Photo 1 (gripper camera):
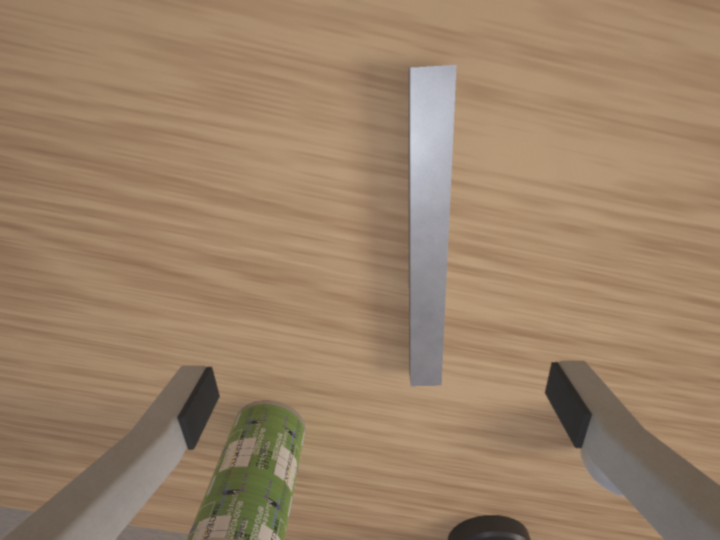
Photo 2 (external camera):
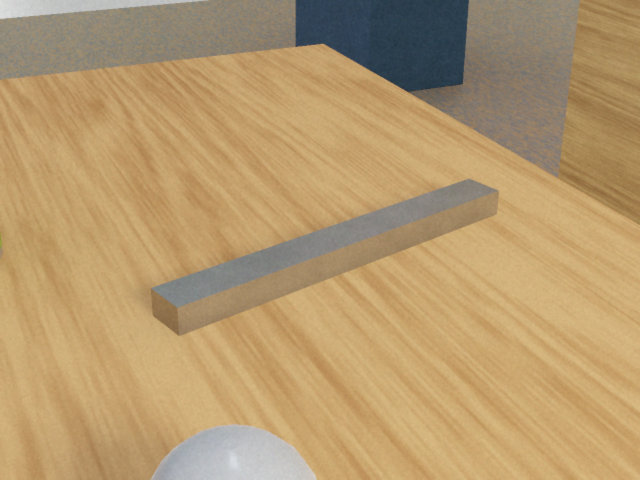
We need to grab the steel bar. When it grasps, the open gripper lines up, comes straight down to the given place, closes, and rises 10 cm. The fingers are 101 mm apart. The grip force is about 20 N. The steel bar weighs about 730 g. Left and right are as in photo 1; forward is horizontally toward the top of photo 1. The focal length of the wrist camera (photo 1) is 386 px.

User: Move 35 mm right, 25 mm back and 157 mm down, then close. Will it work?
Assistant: Yes

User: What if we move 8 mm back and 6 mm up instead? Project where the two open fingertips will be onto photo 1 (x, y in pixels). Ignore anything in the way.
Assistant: (213, 415) and (550, 412)

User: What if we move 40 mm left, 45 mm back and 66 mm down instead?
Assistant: (199, 357) and (395, 354)

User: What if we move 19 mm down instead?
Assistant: (236, 343) and (525, 339)

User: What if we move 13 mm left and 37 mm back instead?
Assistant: (197, 461) and (485, 460)

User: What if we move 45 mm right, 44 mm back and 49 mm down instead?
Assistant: (363, 383) and (582, 380)

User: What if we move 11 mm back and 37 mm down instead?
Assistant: (253, 338) and (503, 334)

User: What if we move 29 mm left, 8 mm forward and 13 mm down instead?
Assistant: (140, 333) and (444, 328)
